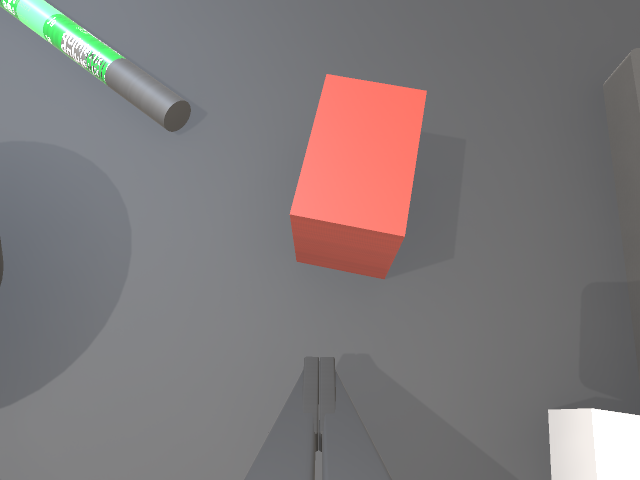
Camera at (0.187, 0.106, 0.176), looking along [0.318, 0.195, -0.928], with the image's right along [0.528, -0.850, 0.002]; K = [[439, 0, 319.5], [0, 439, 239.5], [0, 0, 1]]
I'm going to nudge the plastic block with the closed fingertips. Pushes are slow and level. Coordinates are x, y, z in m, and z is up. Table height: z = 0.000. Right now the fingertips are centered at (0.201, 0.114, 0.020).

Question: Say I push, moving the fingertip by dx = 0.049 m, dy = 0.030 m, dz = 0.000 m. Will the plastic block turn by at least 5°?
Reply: Yes.

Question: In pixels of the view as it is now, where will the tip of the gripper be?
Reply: (320, 212)

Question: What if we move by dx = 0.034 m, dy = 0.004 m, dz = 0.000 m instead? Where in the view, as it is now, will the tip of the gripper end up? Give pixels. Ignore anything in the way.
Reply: (358, 277)

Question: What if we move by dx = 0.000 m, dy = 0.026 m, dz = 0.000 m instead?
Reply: (257, 325)

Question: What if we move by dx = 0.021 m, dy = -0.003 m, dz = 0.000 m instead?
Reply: (356, 318)

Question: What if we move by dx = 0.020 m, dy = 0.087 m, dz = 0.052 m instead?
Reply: (98, 118)

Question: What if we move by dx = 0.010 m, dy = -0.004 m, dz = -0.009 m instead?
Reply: (342, 349)

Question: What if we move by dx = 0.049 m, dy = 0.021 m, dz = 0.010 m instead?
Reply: (341, 215)

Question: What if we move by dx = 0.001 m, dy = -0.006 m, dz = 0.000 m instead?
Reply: (335, 371)
